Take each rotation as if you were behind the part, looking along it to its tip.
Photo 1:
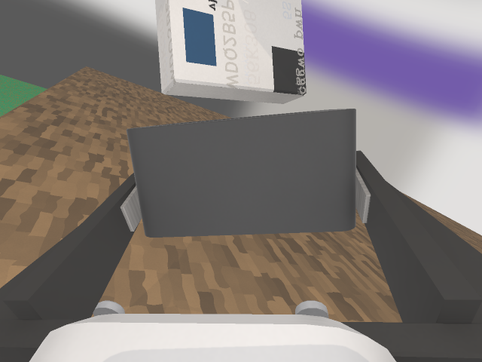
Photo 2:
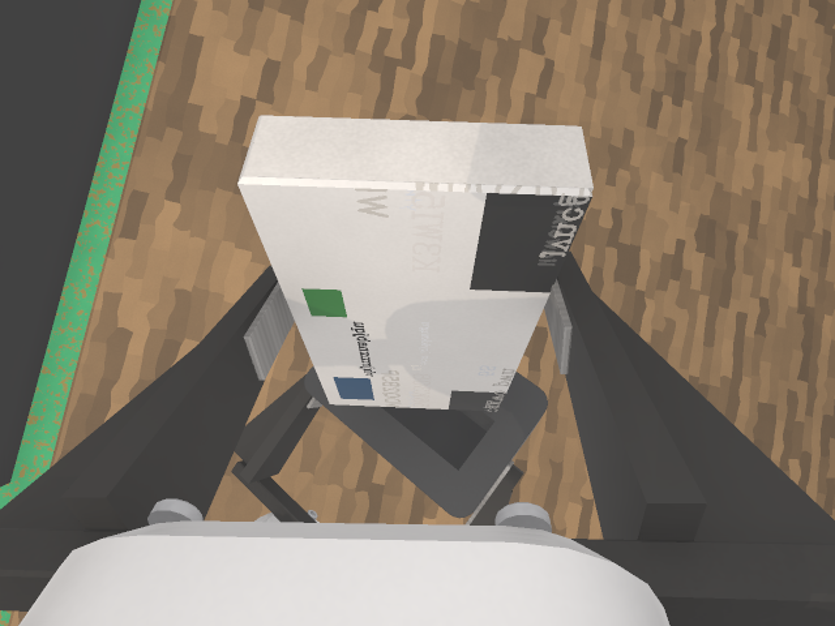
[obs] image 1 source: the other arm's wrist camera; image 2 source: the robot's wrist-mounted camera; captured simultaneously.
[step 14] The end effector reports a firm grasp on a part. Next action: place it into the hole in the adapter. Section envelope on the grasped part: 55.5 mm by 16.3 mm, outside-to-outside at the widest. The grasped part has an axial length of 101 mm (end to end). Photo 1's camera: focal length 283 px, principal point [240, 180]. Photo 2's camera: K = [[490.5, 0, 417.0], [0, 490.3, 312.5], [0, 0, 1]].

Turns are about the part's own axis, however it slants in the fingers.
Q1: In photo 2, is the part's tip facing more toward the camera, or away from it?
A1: away
